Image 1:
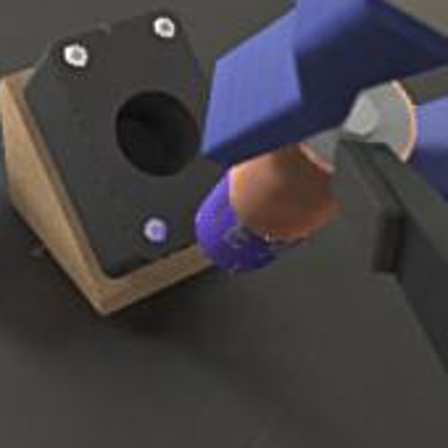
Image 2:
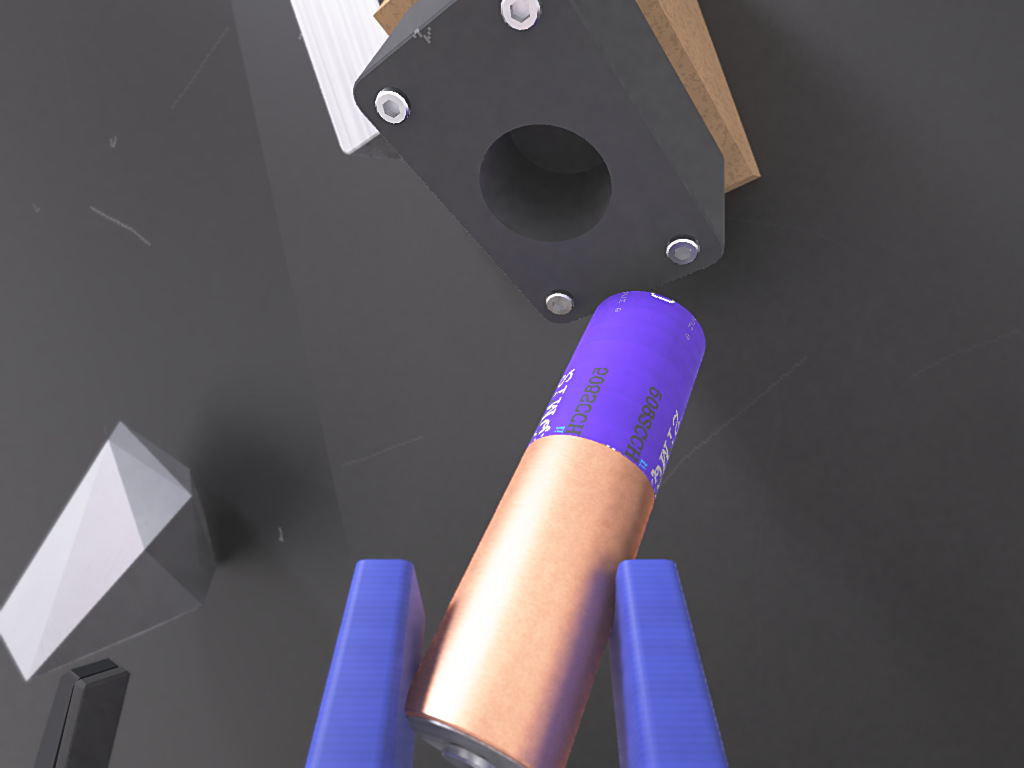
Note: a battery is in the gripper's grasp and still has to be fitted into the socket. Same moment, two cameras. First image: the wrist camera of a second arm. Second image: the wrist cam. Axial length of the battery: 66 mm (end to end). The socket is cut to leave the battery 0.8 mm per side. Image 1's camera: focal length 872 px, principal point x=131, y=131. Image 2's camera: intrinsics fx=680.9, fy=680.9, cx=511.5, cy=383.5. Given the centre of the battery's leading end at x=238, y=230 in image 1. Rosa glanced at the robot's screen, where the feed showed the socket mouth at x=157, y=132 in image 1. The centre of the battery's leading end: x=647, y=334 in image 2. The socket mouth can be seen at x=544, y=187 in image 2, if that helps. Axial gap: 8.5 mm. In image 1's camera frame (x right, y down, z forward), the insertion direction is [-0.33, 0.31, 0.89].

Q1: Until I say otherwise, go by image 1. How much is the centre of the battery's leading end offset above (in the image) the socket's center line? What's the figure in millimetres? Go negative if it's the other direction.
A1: -22.4
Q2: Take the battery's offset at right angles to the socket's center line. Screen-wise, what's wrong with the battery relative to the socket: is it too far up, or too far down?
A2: It's too far down on the screen.
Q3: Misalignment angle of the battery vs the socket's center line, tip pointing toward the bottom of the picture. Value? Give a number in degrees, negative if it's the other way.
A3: 1
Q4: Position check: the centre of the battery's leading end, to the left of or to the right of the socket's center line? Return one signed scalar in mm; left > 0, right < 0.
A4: -14.5
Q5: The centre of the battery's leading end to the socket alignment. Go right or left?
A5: Left
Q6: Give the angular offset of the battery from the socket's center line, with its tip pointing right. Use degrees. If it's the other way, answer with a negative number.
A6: 12
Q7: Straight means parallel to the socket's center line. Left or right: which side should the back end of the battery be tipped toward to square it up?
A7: Right
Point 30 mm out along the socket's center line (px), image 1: x=215, y=83
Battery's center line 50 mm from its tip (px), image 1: x=318, y=152
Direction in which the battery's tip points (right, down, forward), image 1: [-0.13, 0.34, 0.93]
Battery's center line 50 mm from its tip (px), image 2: x=528, y=623
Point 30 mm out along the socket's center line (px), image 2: x=502, y=327
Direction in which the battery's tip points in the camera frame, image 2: [0.39, -0.72, 0.58]
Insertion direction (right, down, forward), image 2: [0.20, -0.75, 0.63]
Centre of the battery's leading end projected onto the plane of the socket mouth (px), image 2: x=651, y=298
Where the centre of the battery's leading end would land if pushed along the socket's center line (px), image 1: x=221, y=238
